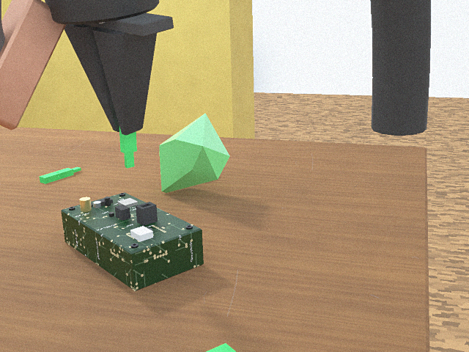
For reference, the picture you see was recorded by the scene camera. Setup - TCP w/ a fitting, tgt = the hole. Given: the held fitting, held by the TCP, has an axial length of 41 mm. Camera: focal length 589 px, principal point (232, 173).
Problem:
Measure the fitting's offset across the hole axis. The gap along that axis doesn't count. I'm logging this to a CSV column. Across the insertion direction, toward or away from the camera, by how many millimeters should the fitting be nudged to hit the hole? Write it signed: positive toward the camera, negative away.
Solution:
4

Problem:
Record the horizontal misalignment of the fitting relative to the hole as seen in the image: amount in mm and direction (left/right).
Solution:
8 mm left
